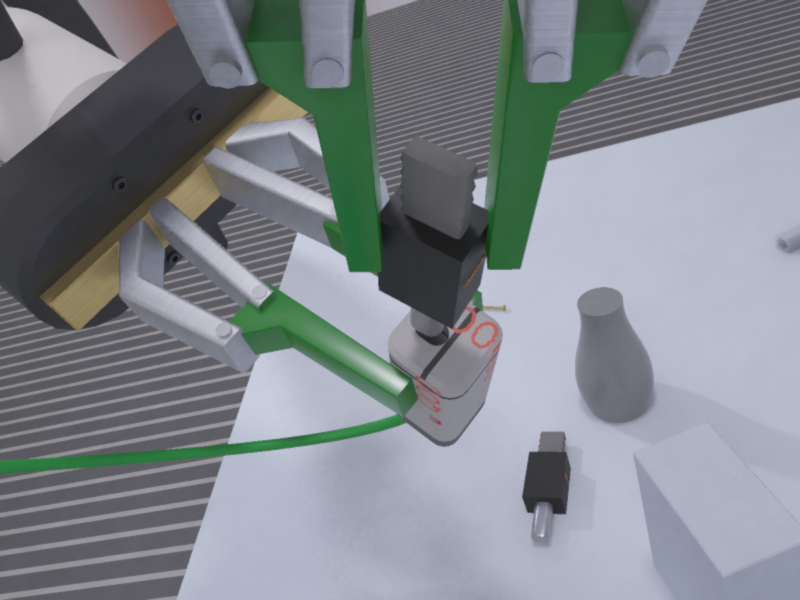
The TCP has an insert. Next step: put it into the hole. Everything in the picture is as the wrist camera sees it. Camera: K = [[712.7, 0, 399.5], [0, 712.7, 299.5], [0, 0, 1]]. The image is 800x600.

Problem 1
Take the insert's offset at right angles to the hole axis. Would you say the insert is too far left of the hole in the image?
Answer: Yes
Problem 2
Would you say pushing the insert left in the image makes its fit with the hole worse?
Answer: Yes
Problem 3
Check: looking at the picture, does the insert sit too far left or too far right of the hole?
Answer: Too far left
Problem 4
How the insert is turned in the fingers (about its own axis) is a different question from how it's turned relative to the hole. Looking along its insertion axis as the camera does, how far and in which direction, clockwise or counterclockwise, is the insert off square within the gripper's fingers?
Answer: It's 31° clockwise off square in the fingers.
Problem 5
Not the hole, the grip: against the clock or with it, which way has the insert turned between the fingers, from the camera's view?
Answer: with
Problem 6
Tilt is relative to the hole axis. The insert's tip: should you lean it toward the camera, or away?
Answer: away
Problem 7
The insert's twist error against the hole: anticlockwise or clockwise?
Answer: The twist error is anticlockwise.
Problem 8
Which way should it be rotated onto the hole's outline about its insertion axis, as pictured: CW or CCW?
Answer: CW
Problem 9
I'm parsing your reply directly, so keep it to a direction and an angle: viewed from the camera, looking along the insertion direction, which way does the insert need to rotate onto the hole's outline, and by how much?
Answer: clockwise 7°
